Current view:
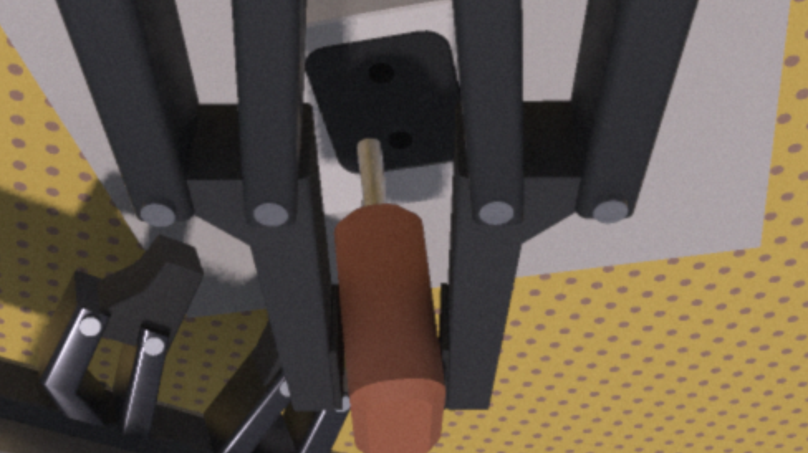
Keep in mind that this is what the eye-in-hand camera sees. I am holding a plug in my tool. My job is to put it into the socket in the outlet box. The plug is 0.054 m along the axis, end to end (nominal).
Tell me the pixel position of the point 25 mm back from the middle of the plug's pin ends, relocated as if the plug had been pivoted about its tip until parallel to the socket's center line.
(367, 274)

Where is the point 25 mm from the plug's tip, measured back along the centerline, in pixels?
(382, 285)

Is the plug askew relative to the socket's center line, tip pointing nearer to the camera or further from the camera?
Nearer

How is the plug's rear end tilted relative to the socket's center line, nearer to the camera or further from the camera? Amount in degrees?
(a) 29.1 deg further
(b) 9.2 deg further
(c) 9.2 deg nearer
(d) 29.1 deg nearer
b

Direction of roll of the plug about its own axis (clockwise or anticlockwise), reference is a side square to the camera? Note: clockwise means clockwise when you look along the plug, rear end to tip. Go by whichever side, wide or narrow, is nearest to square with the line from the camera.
Clockwise

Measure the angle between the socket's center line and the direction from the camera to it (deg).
43.2

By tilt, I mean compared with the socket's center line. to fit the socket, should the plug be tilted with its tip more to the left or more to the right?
right

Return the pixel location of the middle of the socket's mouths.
(391, 108)

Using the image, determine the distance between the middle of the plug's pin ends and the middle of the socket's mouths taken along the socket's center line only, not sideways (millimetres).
21.9

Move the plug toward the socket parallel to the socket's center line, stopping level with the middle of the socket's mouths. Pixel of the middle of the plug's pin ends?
(371, 94)

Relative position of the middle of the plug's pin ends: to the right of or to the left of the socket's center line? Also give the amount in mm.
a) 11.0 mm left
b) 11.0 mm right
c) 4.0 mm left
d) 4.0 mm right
c

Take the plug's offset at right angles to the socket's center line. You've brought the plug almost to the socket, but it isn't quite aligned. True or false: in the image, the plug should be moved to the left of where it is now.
False

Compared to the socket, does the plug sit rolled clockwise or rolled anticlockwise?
Clockwise

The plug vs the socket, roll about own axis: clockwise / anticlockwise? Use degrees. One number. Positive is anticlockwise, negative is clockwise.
-11.1

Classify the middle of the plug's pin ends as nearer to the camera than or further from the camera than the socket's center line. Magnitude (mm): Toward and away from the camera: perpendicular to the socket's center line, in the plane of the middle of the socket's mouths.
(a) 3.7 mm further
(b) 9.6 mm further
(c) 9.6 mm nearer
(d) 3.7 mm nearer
d

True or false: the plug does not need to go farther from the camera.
False

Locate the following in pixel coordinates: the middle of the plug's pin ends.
(370, 172)

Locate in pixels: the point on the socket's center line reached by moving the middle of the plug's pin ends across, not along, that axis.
(390, 185)
